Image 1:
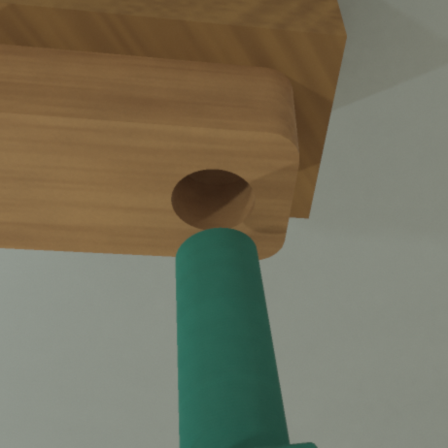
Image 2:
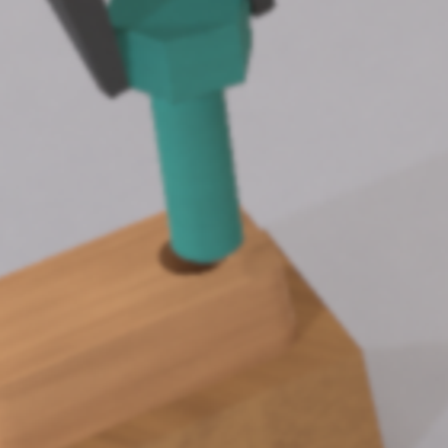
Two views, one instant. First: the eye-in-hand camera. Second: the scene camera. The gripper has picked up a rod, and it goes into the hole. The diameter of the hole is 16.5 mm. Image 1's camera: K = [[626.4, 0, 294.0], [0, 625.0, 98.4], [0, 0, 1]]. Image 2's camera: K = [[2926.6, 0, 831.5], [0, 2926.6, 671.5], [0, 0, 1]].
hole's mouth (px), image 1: (213,200)
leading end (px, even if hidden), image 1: (216,254)
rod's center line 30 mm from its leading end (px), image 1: (230,396)
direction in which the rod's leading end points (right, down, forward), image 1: [-0.17, -0.54, 0.83]
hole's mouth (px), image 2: (194,252)
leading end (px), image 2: (208,243)
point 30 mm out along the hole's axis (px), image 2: (166,144)
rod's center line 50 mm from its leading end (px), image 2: (180,45)
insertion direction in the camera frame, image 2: [0.05, 0.67, 0.74]
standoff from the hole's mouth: 7 mm
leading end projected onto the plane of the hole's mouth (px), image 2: (214,267)
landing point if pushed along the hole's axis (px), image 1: (217,228)
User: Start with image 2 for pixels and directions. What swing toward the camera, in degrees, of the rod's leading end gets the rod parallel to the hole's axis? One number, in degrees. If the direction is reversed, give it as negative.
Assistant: -3.5
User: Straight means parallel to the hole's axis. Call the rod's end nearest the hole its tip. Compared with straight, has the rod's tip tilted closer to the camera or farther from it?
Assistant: Closer to the camera.
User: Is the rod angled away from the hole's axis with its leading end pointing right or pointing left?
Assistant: left
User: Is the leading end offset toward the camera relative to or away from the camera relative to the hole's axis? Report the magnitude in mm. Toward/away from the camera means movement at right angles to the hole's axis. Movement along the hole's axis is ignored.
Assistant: toward, 7 mm
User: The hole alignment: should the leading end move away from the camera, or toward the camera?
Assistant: away
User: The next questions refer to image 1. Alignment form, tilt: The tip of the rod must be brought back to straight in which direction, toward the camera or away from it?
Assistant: The tip must be brought back 1.8° toward the camera.
